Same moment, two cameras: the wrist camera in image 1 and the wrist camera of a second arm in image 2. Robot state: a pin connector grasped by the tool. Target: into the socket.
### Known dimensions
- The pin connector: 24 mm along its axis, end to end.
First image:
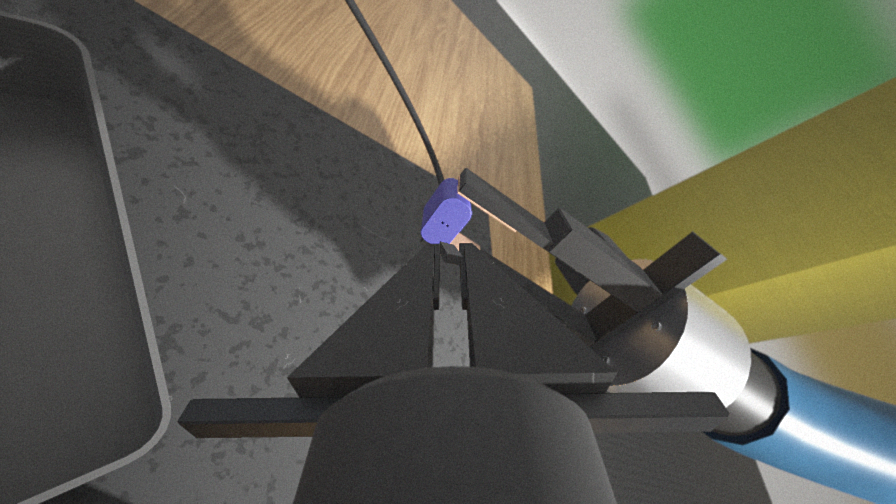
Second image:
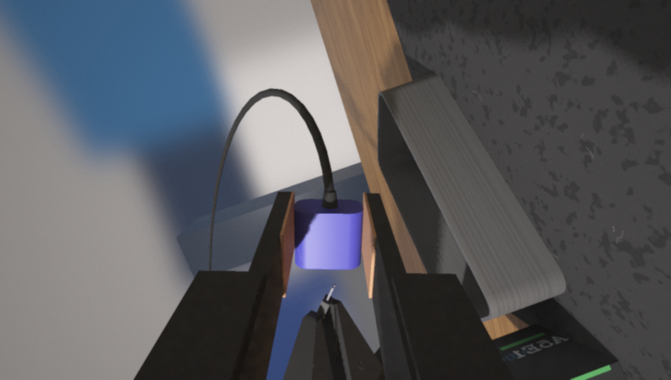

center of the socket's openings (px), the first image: (444,224)
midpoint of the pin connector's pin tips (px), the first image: (443,242)
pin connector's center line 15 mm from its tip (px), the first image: (449,252)
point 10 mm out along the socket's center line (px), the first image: (444,235)
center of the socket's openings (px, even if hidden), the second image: (328,259)
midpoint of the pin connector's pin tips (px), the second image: (333,286)
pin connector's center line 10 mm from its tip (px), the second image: (325,304)
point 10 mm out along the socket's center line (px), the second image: (328,280)
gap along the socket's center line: 12 mm
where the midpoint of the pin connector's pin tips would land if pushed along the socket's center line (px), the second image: (334,260)
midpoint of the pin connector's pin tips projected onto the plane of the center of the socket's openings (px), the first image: (443,228)
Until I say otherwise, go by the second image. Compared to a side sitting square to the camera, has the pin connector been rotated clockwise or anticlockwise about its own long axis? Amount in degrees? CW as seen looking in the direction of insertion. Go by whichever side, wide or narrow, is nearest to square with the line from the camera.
Unclear from this view: probably between 42° clockwise and 15° anticlockwise. I'd look again from closer, or from another side.
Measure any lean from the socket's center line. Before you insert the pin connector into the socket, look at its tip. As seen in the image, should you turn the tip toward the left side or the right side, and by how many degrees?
The left side, 20 degrees
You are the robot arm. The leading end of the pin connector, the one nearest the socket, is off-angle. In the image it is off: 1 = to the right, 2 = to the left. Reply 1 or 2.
1
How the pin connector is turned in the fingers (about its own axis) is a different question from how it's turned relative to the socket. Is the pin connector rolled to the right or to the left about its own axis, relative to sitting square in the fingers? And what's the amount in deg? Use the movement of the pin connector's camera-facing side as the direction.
Unclear from this view: somewhere between 7° right and 41° right. A closer look or another angle would help.
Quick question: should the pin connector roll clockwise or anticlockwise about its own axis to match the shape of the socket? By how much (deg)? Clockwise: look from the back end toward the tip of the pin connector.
Hard to tell from this view: somewhere between 37° clockwise and 3° clockwise. I'd look again from closer, or from another side.
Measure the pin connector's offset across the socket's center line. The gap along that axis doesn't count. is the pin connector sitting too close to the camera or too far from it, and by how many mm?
too close to the camera, 1 mm
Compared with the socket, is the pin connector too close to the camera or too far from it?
Too close
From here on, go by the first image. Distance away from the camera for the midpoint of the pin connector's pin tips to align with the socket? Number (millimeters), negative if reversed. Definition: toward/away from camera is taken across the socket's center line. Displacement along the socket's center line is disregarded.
-2
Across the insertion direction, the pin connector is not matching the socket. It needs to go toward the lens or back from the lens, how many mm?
Toward the lens, 2 mm.
